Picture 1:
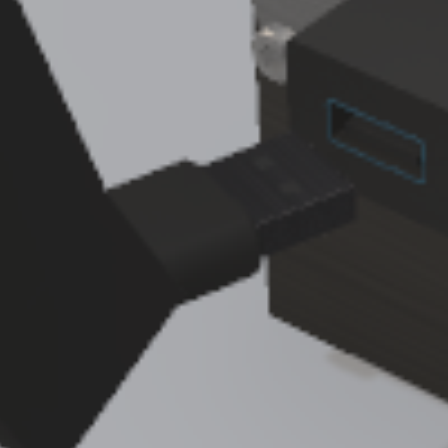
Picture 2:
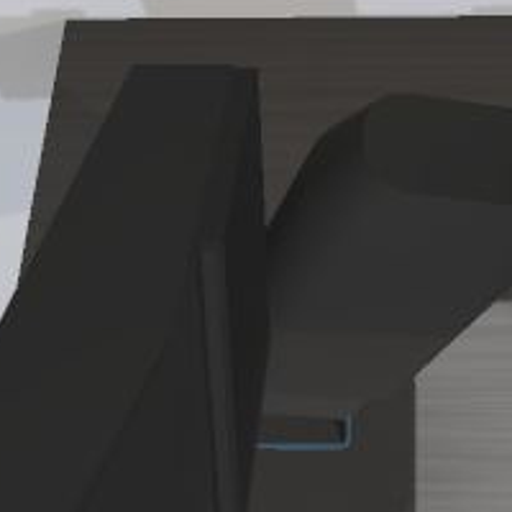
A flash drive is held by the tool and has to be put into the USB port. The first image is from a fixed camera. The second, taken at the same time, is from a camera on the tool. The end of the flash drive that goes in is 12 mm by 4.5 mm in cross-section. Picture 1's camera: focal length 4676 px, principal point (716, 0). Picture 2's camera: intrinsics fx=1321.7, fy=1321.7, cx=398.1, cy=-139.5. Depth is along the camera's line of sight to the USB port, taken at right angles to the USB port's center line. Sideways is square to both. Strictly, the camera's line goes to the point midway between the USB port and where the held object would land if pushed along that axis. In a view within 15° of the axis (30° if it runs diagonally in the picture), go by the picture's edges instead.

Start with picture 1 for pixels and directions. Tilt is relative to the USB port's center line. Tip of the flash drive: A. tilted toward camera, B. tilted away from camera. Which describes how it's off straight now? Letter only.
A

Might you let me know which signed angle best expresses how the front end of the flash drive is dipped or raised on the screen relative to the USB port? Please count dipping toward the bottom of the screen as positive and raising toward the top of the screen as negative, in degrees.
+13°

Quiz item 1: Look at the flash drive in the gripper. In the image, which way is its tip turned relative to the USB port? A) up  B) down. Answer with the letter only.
B

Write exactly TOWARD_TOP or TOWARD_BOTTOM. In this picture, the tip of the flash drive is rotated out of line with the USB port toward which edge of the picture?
TOWARD_BOTTOM

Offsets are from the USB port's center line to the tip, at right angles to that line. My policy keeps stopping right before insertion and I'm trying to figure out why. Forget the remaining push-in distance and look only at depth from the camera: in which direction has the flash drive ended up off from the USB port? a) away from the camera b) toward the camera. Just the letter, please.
a

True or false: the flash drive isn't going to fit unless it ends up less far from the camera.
True

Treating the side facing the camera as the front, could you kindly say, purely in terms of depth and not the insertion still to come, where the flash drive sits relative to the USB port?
Behind it
